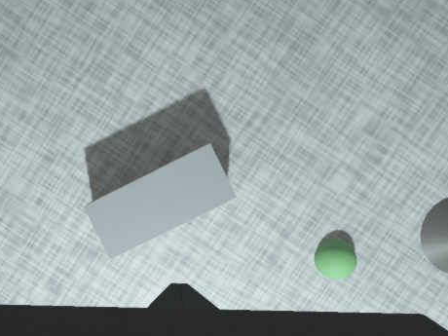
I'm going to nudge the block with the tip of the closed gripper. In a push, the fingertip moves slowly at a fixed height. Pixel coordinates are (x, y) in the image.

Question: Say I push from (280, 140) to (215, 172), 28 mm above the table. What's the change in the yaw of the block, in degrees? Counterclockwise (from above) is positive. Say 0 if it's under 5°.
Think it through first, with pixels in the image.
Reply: In the image, it goes mostly left.
The center of mass is at (159, 199).
The push's line passes through the center of mass.
Pushing left, through the center of mass, slides it with almost no turn.
Answer: 0
